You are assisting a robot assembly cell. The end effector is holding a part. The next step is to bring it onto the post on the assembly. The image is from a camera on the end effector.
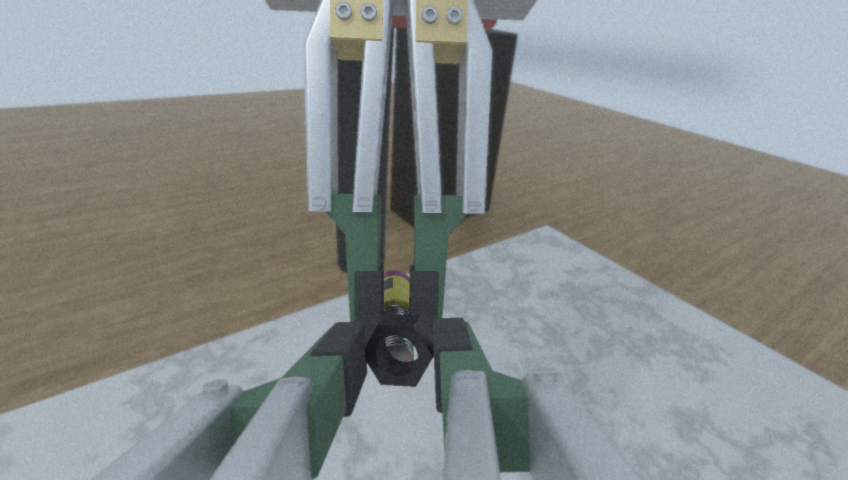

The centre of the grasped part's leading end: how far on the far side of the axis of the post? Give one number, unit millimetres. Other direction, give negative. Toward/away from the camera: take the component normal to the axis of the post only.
-9
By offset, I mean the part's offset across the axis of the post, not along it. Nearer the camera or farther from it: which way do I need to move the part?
Farther from it.
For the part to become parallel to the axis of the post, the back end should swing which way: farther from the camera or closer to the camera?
Farther
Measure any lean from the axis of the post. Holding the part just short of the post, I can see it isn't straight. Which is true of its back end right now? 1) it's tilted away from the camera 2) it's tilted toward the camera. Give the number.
2
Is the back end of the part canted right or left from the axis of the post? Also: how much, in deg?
Left, 15.3°
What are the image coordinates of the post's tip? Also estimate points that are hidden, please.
(397, 359)
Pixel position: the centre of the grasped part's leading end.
(404, 342)
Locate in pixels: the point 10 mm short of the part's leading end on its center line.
(396, 355)
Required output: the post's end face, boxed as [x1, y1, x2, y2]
[379, 345, 414, 374]
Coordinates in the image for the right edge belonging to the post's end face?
(414, 358)
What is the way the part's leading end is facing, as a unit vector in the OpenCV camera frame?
[0.19, -0.16, 0.97]
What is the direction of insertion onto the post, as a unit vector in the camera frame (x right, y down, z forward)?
[-0.08, -0.34, 0.94]
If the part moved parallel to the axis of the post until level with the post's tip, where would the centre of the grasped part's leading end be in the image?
(404, 337)
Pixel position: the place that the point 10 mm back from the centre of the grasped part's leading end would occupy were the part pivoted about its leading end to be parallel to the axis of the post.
(405, 361)
